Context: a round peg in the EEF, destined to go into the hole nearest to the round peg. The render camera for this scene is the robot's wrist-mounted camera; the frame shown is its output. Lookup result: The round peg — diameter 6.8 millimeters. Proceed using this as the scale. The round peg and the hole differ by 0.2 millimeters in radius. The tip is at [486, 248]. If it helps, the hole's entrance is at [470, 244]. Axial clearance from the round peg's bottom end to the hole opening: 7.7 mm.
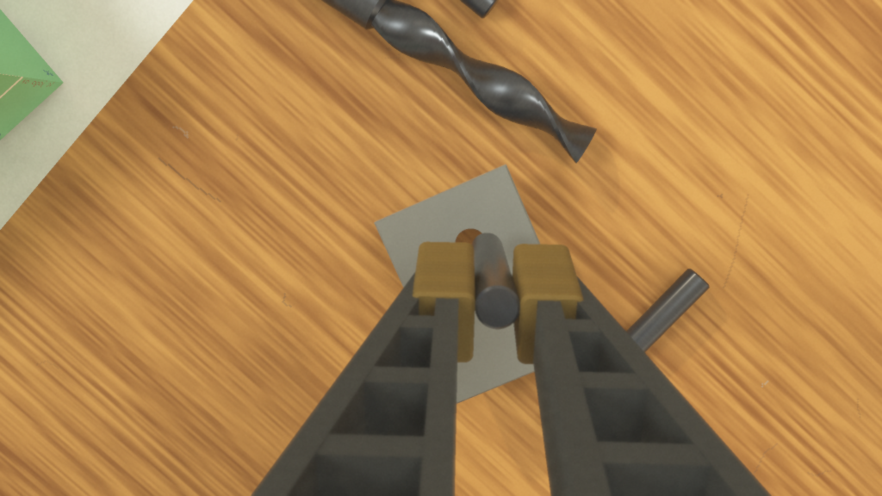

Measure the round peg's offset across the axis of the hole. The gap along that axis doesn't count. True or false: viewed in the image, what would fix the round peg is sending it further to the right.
False

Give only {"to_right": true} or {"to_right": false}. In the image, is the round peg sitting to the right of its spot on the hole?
{"to_right": true}

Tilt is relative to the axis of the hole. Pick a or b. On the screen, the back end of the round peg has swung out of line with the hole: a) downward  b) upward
a

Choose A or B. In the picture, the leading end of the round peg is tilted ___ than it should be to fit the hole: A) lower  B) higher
B

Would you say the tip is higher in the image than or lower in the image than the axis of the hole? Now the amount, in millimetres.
0.2 mm higher

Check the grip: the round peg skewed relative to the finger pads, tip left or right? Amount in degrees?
0°

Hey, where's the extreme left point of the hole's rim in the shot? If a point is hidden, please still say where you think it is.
[454, 244]

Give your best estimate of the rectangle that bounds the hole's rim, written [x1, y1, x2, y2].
[454, 228, 486, 259]

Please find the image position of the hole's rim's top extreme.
[470, 228]

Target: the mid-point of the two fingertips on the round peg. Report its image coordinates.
[492, 274]

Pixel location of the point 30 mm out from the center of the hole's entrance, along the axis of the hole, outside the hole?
[471, 265]

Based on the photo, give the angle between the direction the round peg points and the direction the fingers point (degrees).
14

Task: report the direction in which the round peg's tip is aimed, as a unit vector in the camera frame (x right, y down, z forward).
[0.03, -0.17, 0.99]

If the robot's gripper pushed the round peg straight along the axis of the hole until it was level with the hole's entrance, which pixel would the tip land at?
[486, 243]
